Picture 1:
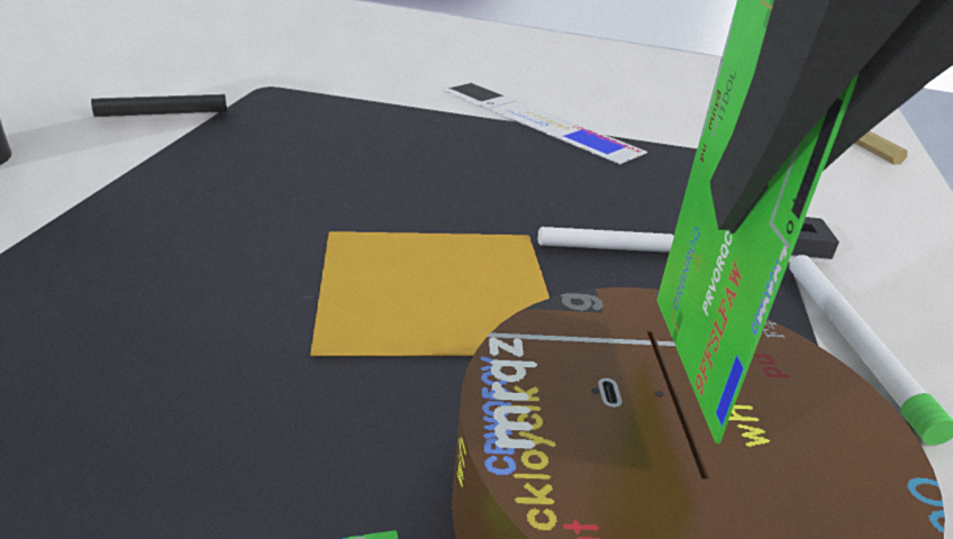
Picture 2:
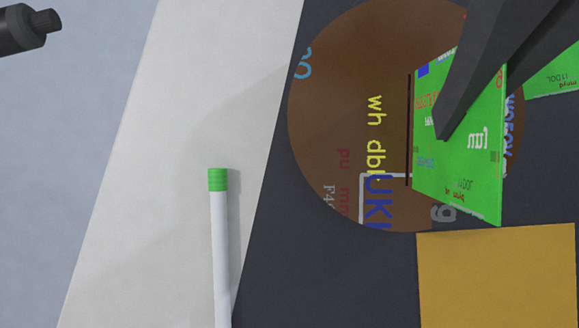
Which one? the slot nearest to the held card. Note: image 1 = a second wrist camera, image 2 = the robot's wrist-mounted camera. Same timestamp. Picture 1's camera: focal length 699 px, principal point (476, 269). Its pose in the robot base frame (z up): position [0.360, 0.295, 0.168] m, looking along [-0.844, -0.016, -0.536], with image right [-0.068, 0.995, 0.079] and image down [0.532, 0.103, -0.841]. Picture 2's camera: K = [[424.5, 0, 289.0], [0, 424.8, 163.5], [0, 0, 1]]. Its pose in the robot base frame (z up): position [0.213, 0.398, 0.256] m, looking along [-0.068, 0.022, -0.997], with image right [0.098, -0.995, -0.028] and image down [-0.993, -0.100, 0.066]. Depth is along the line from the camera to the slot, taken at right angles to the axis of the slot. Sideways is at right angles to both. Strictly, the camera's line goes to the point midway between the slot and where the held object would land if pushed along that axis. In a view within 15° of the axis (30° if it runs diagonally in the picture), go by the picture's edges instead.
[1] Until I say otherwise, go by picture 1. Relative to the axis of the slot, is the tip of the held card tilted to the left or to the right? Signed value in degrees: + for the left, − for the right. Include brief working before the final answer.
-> Tip at (684, 363)
30 mm back along its center line: (715, 263)
If it were straight, that would be at (715, 262)
The difference has a component of 0.1 px to the right
At about 4.6 px/mm, that's 0.1 / 4.6 = 0.0 mm
Its back end leans asin(0.0 / 30) = 0° that way
Final answer: 0

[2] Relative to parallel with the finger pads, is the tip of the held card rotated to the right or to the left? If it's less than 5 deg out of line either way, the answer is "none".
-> none
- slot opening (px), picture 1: (674, 395)
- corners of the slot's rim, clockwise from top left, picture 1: (648, 333), (652, 333), (706, 474), (701, 474)
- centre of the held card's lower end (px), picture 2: (414, 130)
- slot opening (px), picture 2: (408, 130)
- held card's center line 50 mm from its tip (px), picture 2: (453, 127)
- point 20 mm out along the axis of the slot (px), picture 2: (419, 130)
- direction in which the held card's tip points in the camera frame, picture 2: [0.03, -0.06, 1.00]
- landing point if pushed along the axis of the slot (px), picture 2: (408, 130)
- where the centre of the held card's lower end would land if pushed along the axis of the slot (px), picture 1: (674, 395)
